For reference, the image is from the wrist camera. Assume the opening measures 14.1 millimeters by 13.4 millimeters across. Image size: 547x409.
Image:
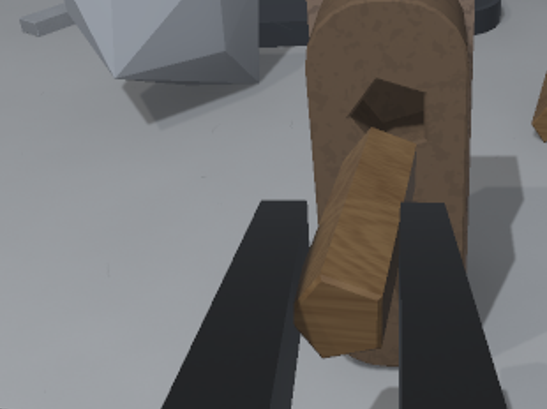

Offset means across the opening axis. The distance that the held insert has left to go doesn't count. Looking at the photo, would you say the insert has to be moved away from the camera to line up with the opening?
Yes
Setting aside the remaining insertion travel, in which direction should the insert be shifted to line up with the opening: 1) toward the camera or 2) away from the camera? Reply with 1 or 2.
2
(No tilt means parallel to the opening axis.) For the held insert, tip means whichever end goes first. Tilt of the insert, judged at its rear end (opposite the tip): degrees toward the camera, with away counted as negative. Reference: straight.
2.7°
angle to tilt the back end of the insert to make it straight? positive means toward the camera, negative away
-2.7°
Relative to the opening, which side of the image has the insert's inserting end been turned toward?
Right
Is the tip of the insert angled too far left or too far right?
Too far right
